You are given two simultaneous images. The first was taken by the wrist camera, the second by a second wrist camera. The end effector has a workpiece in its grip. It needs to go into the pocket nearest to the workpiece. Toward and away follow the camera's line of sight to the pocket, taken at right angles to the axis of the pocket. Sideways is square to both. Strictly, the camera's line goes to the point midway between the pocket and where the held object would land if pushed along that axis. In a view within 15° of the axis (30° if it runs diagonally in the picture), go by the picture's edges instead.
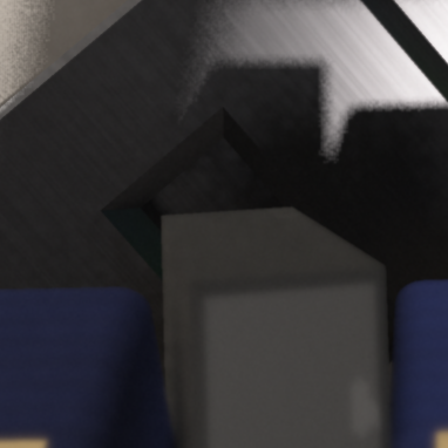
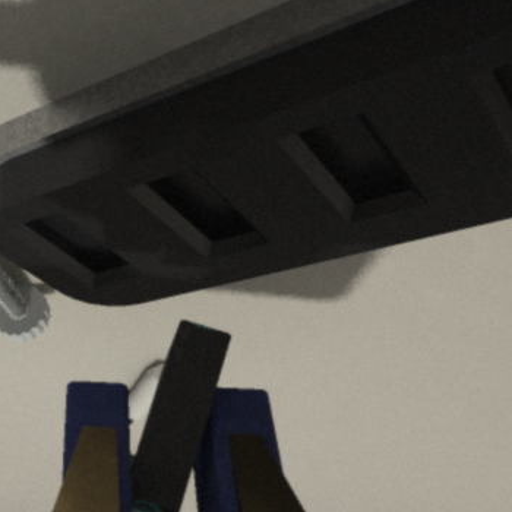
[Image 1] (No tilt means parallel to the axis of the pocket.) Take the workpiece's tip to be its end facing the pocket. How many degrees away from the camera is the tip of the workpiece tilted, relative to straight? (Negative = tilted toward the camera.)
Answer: 10.2°
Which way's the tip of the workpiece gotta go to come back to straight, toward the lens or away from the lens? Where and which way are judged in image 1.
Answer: Toward
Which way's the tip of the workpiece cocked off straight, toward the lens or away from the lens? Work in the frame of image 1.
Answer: Away
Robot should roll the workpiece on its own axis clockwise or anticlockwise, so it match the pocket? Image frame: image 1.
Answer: anticlockwise
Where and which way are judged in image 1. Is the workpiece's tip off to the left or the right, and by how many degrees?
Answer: The left, 9.7°
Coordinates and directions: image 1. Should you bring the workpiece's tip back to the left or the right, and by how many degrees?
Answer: The right, 9.7°
